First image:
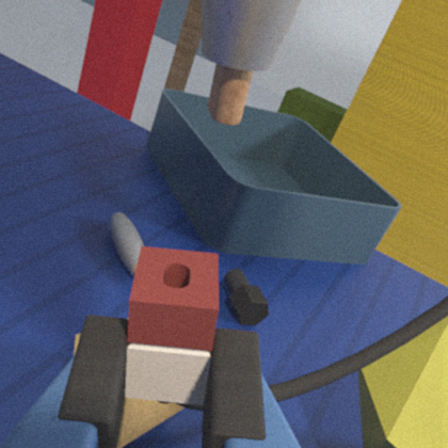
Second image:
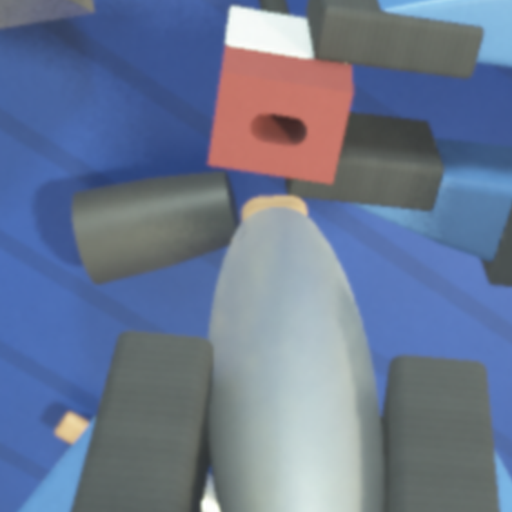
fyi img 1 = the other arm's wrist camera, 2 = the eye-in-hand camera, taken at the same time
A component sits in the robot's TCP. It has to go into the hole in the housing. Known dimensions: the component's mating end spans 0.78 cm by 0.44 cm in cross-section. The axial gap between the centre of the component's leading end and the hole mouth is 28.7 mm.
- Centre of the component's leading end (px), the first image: (223, 114)
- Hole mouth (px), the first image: (176, 275)
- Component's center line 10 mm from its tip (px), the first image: (239, 43)
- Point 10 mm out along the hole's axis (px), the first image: (182, 225)
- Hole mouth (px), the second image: (278, 129)
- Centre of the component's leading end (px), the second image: (274, 211)
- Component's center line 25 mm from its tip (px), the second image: (284, 327)
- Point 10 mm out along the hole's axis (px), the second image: (276, 165)
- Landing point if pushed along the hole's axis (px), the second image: (280, 101)
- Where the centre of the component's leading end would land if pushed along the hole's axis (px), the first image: (201, 276)

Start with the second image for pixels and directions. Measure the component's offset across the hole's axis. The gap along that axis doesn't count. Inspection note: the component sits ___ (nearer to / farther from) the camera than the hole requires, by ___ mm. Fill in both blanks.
Nearer to, 4.5 mm

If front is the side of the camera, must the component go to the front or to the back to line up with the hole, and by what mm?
To the back, 4.5 mm.

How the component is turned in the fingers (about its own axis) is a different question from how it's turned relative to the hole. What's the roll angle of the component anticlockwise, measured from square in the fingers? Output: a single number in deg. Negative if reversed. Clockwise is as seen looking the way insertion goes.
6

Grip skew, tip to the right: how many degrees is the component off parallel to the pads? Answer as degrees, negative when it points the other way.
-6

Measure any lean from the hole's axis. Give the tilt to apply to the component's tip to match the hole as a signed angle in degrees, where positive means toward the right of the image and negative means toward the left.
+4°

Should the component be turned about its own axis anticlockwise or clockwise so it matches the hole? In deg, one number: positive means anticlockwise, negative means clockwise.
-12

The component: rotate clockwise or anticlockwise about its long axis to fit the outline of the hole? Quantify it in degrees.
12° clockwise

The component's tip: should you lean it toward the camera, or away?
toward
